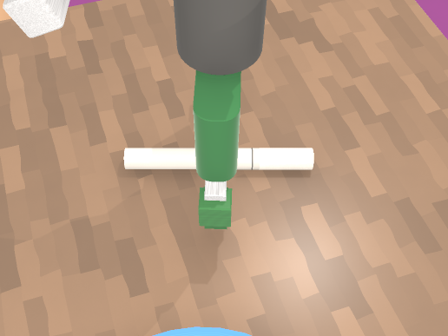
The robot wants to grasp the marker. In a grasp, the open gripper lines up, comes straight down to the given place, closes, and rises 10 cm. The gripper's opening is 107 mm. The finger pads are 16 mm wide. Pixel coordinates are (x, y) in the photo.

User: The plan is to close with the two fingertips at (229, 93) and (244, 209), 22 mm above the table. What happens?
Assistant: The fingers miss it, and close on air.
